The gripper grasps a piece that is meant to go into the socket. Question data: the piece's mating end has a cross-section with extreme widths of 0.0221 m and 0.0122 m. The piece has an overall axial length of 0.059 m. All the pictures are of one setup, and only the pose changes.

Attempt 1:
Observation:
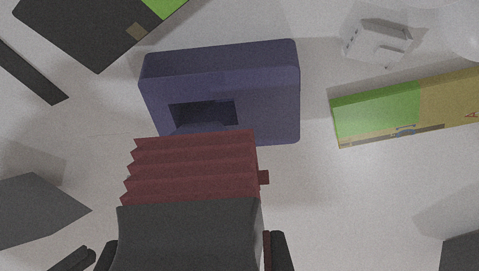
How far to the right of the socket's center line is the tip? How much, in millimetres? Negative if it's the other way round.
0.0
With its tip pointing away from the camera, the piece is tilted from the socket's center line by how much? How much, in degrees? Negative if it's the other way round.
0
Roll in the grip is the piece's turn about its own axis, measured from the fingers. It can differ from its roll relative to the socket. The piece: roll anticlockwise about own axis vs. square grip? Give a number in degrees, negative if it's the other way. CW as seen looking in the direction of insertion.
0
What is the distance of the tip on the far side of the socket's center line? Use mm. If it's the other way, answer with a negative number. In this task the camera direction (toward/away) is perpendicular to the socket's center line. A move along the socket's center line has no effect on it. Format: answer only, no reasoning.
0.0

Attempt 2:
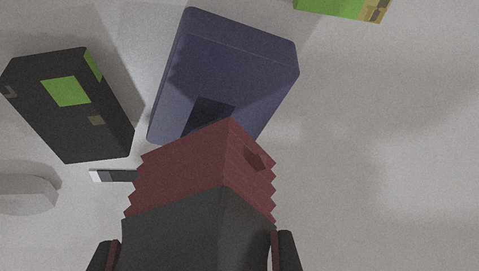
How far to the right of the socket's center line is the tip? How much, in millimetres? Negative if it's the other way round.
2.2
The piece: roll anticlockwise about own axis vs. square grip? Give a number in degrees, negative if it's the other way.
28
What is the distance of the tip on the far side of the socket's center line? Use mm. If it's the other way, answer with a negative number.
-3.0

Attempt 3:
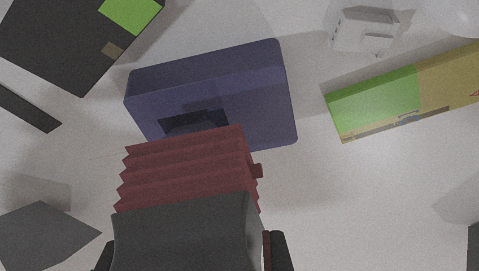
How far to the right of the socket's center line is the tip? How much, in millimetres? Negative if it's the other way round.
-0.1
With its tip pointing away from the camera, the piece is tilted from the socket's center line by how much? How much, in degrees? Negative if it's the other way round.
0
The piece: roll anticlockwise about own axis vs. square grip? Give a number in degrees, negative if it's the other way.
6

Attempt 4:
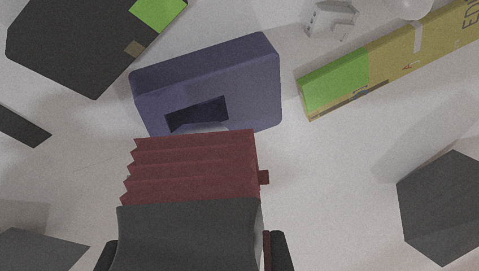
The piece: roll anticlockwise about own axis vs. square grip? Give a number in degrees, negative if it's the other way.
0
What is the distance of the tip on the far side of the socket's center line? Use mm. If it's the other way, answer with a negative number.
-6.2

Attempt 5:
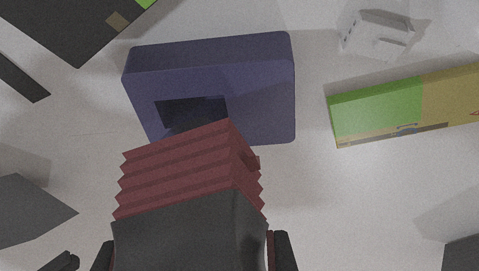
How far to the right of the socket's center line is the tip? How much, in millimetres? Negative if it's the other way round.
0.8
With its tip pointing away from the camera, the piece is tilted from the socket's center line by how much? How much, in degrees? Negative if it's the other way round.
-2
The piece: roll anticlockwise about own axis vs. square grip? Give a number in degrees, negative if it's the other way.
16
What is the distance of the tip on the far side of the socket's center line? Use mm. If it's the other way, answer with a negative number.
4.7

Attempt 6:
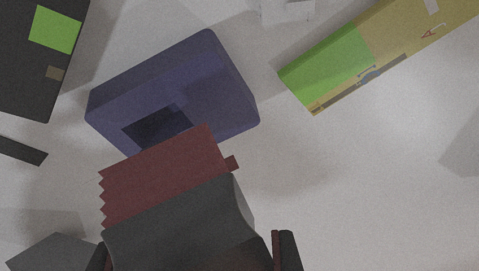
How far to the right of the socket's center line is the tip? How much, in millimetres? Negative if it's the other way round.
1.7
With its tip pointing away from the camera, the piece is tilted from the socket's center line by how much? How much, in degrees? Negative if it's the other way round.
7
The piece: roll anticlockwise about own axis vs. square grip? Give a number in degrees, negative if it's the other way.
10
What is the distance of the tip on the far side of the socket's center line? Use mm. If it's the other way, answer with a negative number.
1.1

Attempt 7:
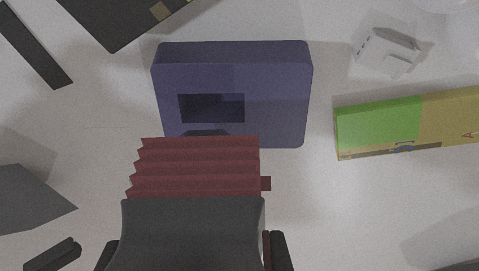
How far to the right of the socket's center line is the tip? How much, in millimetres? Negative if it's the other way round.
-0.8
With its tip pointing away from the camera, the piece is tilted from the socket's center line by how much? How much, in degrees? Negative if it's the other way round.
0
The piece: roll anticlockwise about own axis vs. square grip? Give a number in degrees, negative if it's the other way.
-4
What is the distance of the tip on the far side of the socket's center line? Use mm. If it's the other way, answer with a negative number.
7.1

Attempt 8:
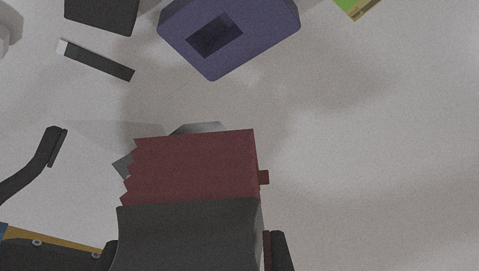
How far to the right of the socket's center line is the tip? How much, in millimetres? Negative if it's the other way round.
-1.7
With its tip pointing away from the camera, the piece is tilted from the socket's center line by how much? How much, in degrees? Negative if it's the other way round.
0
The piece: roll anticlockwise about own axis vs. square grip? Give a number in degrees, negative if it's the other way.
0
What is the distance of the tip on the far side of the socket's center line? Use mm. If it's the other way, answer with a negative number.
-1.6
